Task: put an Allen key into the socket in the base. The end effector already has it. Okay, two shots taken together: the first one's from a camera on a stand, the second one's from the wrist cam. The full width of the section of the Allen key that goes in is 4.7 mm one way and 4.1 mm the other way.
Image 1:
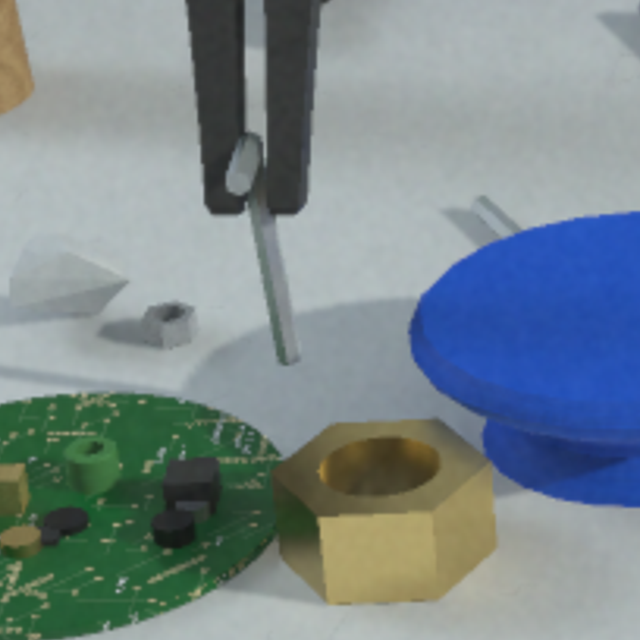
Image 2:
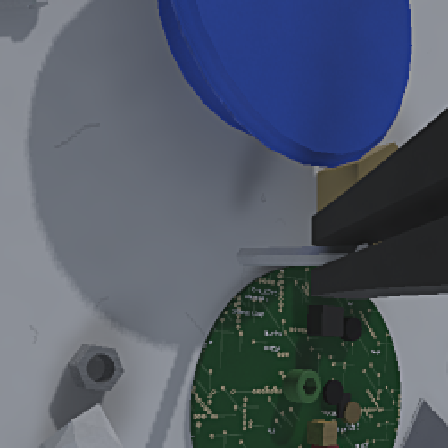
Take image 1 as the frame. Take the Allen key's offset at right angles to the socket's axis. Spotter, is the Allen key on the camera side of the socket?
No
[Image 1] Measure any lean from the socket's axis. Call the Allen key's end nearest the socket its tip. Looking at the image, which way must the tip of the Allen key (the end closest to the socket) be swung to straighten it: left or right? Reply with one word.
left
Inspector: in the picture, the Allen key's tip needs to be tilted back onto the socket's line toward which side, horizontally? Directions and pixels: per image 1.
Left
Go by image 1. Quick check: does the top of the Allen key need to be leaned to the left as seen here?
No.
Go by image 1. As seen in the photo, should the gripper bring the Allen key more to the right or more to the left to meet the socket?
It should bring it more to the left.
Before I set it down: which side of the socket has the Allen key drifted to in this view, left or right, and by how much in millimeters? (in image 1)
Right, 38 millimeters
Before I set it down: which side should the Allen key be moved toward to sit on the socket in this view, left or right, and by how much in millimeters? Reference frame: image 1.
Left, 38 millimeters
